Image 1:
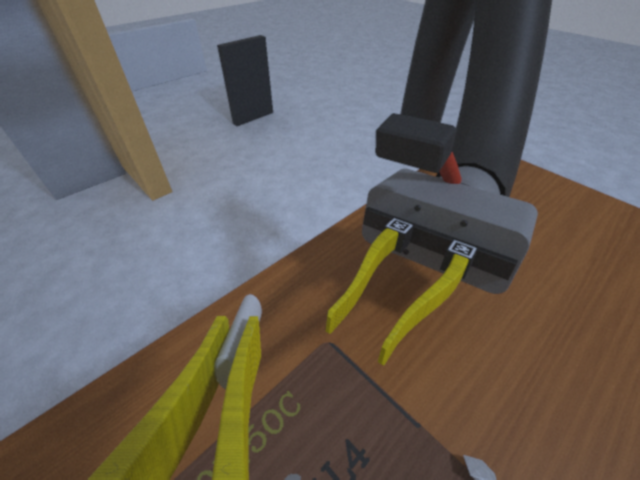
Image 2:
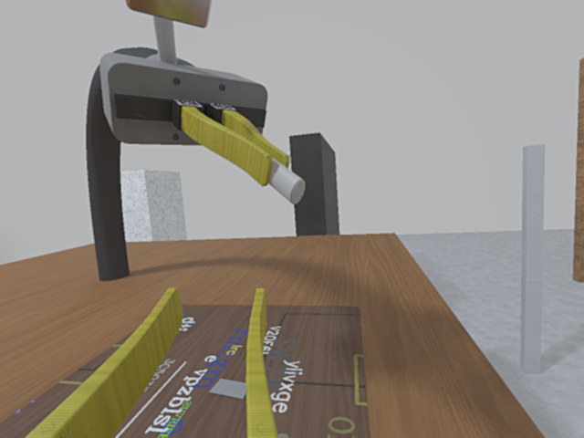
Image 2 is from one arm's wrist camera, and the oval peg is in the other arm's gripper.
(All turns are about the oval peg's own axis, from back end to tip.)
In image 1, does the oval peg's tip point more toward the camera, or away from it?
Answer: away
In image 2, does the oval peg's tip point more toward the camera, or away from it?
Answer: toward
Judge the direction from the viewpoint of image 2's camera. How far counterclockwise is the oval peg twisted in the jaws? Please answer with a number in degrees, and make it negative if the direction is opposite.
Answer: -4
